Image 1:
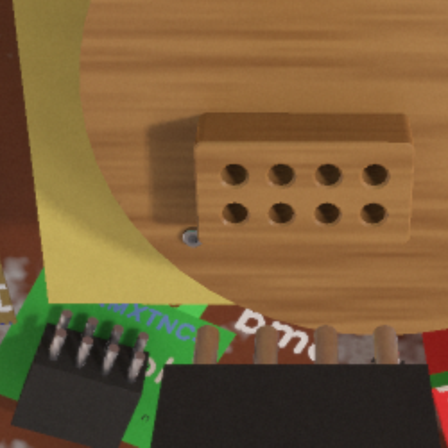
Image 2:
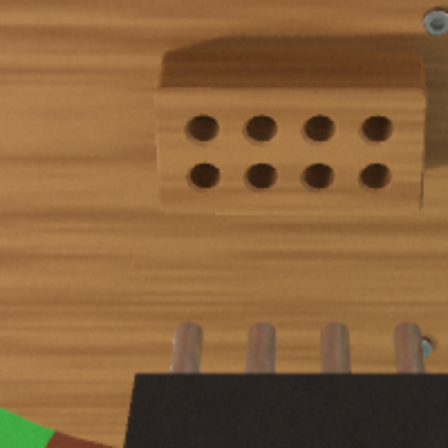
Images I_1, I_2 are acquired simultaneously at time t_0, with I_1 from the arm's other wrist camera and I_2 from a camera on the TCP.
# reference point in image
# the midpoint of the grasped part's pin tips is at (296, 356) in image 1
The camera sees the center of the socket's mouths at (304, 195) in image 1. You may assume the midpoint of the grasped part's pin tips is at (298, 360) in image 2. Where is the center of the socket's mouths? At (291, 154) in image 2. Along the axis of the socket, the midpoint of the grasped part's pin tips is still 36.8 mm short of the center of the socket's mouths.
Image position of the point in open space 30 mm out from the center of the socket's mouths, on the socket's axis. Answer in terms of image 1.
(304, 321)

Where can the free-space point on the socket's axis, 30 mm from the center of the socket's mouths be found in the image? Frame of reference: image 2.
(288, 314)

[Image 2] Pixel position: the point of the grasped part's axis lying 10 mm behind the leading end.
(298, 435)

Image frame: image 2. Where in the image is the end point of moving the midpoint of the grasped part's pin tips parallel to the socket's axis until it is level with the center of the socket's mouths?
(299, 155)

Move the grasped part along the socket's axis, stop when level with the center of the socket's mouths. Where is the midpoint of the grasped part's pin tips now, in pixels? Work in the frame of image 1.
(297, 195)

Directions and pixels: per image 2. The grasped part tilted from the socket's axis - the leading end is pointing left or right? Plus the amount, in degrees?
0°

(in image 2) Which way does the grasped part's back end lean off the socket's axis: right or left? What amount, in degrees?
0°

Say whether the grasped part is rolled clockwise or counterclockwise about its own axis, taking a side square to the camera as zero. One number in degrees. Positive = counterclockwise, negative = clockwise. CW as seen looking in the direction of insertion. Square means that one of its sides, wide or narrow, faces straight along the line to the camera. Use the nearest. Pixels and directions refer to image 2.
0

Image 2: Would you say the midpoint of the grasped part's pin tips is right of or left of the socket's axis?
Right

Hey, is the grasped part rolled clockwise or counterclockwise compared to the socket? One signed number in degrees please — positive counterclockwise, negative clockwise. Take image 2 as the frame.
0

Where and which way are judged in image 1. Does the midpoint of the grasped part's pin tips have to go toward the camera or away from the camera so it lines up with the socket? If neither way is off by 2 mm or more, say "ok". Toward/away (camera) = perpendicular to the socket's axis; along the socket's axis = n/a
ok
